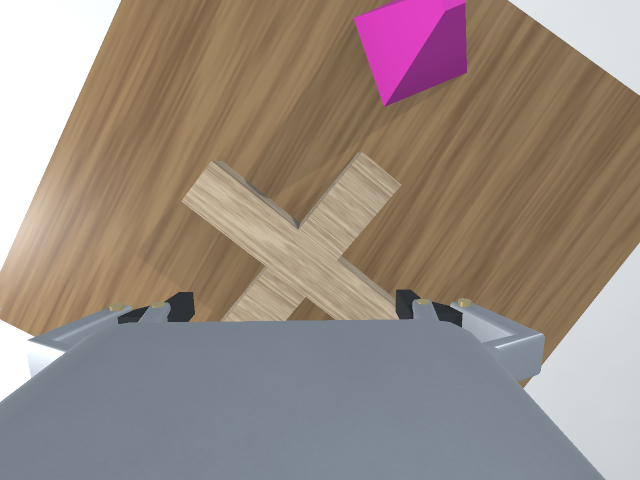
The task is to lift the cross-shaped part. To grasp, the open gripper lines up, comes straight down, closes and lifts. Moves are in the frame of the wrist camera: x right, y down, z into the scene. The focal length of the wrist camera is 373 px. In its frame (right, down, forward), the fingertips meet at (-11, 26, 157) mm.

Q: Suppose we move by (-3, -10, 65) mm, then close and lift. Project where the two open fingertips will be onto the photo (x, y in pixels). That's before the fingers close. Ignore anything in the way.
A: (226, 267) and (368, 265)

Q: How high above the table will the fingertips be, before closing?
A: 29 mm

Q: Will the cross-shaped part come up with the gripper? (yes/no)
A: no

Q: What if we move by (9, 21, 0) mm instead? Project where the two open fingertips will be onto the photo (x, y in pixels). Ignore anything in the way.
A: (215, 352) and (416, 349)

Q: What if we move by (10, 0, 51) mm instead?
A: (243, 287) and (396, 286)

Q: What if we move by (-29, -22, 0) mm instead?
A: (125, 250) and (327, 248)

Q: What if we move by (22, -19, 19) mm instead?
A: (254, 256) and (433, 254)
